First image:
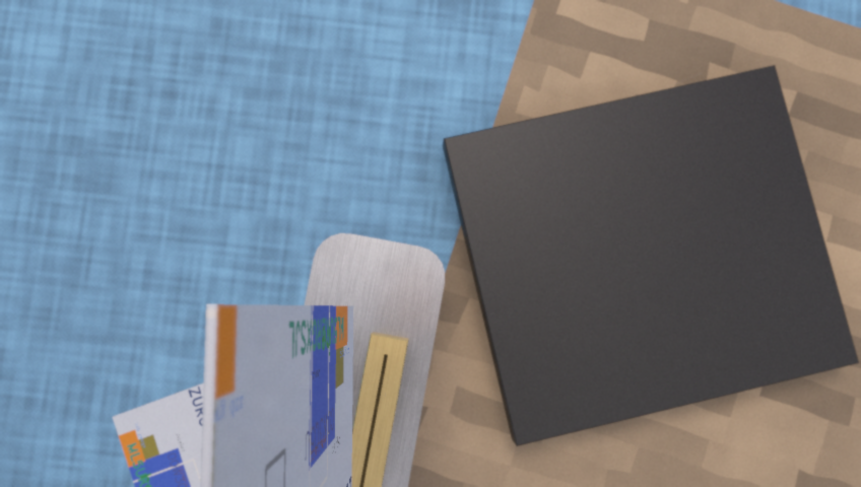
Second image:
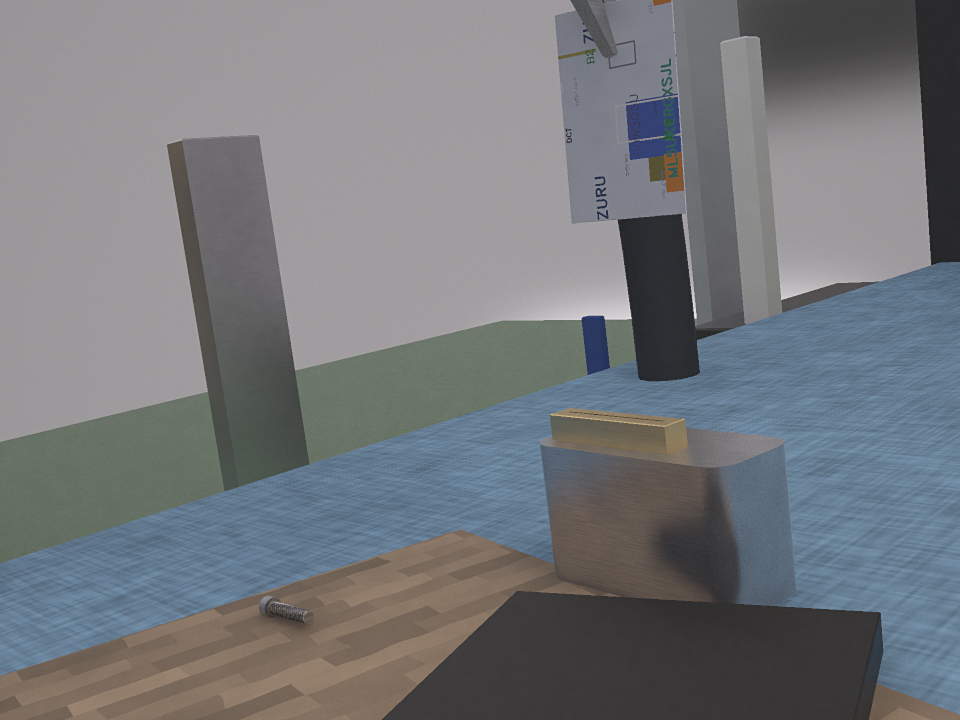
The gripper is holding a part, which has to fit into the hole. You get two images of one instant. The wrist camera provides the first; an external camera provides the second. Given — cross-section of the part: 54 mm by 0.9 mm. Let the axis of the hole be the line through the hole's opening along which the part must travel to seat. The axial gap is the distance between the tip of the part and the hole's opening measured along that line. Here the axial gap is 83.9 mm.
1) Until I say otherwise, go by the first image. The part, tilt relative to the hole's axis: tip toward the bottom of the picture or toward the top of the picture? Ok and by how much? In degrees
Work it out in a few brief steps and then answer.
Tip at [350, 432]
30 mm back along its center line: [325, 468]
If it were straight, that would be at [331, 470]
The difference has a component of 2.1 px toward the top of the picture
At about 6.16 px/mm, that's 2.1 / 6.16 = 0.3 mm
Its tail end leans asin(0.3 / 30) = 1° that way, so its tip points toward the bottom of the picture
Answer: down, 1°
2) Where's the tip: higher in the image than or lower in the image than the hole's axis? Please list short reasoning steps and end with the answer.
Tip at [350, 432], hole at [371, 433]
Gap along the axis ≈ 83.9 mm
Pushed straight in, it lands at [375, 382]
Its miss has a component of 51.4 px toward the top of the picture
Scale that way ≈ 2.97 px/mm
Offset = 51.4 / 2.97 = 17.3 mm
Answer: higher
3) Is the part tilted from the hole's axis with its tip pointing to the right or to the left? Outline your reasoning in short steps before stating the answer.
Tip at [350, 432]
30 mm back along its center line: [325, 468]
If it were straight, that would be at [331, 470]
The difference has a component of 6.3 px to the left
At about 6.02 px/mm, that's 6.3 / 6.02 = 1.0 mm
Its tail end leans asin(1.0 / 30) = 2° that way, so its tip points to the right
Answer: right
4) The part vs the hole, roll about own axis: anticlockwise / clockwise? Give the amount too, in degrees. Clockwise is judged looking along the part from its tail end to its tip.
anticlockwise, 10°
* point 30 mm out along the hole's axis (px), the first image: [364, 454]
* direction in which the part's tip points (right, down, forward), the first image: [0.01, 0.10, 1.00]
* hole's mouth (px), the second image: [614, 416]
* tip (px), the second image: [627, 218]
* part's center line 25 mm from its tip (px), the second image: [622, 156]
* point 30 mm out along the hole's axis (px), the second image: [606, 348]
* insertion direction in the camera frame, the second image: [0.12, 0.98, 0.15]
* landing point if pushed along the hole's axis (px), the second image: [647, 418]
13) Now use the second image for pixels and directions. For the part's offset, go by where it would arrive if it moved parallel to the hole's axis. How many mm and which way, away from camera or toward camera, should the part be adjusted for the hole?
10.3 mm away from the camera.
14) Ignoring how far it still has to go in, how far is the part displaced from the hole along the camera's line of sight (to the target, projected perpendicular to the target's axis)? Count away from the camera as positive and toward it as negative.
-10.3 mm
